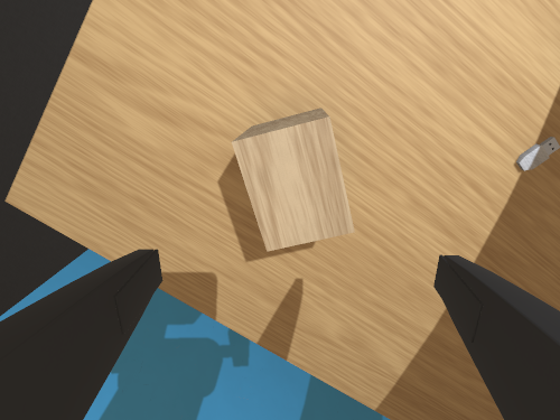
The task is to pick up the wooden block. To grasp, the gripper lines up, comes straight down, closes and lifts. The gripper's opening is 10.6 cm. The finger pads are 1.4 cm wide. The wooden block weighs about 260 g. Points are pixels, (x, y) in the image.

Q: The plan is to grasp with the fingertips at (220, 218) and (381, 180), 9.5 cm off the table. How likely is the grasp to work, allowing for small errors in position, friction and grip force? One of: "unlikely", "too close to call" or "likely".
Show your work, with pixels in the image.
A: Way in: clear.
Between the pads: nothing. They close 1.0 cm short of it.
Answer: unlikely
